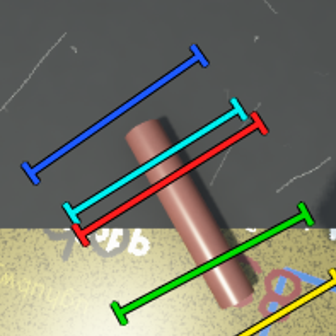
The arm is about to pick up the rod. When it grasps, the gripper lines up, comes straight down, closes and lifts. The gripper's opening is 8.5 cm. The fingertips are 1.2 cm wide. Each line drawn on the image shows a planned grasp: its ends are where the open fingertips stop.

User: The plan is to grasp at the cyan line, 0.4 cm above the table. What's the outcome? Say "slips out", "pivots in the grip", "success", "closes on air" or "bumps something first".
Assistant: success
